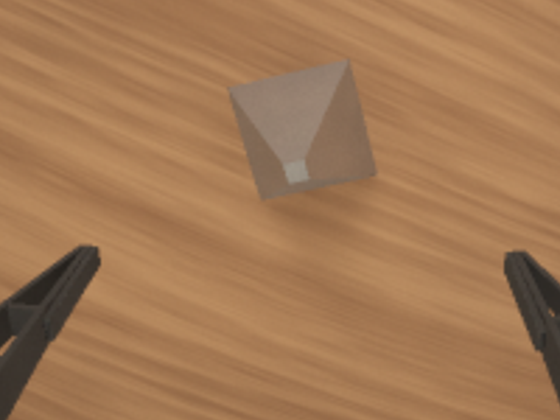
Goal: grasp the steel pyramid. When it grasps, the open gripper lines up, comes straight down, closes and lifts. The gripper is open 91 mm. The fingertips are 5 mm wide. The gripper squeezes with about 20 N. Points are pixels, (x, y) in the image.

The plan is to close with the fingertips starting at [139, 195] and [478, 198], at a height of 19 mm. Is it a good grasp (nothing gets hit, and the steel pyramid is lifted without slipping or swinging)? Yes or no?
No
